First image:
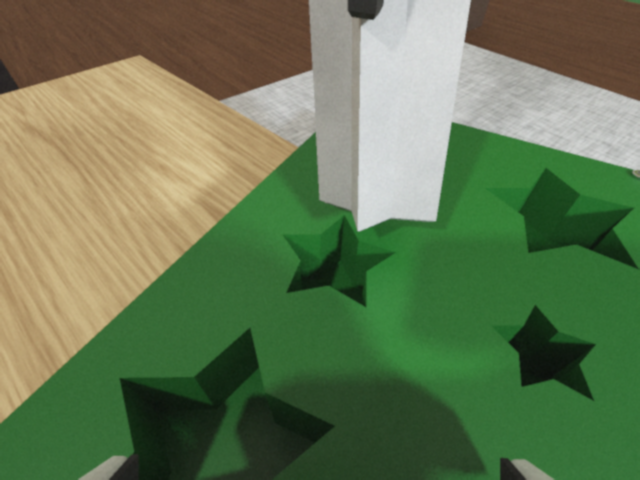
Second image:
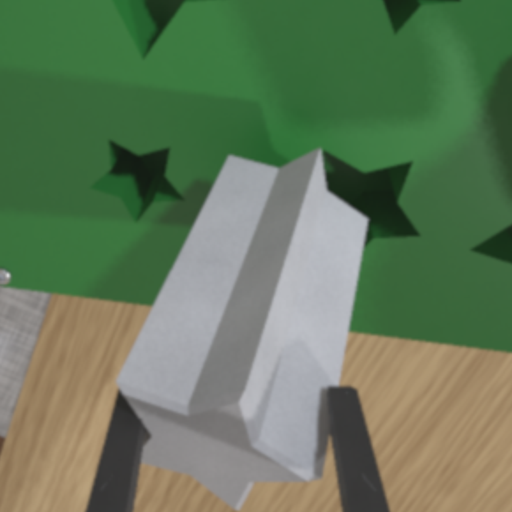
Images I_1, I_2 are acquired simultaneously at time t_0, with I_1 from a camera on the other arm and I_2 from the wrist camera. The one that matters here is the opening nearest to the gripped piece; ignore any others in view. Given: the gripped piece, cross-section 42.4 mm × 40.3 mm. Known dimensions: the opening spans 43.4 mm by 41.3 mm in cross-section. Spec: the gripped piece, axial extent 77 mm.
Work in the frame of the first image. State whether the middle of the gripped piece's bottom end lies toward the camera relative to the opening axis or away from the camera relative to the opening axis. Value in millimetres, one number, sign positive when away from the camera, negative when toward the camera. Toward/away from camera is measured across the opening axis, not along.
+18

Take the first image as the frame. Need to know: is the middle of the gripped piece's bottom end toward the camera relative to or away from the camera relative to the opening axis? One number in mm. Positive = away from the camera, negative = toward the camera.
+18

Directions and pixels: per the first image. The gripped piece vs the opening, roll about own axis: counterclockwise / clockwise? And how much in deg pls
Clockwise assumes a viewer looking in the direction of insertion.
21.4° counterclockwise

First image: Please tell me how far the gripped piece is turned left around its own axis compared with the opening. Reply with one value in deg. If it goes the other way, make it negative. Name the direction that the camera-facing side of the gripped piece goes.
-21.4

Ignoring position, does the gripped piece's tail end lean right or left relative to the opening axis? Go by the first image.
Left

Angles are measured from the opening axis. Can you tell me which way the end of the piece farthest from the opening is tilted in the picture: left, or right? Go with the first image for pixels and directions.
Left

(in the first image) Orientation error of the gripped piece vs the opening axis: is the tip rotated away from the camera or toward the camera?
Toward

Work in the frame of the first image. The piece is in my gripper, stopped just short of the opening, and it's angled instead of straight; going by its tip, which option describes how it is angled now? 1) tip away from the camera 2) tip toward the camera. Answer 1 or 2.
2
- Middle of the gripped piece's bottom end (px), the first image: (379, 204)
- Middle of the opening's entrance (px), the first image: (334, 257)
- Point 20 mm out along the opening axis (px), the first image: (337, 218)
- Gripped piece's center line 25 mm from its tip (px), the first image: (383, 136)
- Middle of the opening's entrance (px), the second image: (356, 208)
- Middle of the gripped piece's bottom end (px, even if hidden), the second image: (290, 200)
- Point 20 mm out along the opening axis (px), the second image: (363, 245)
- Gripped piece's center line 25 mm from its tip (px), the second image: (269, 261)
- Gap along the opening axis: 12 mm
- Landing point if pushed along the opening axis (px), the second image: (289, 180)
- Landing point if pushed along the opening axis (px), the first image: (375, 227)

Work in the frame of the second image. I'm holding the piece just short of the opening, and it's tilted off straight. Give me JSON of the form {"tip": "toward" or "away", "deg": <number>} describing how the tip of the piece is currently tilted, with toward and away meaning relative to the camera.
{"tip": "toward", "deg": 7.1}
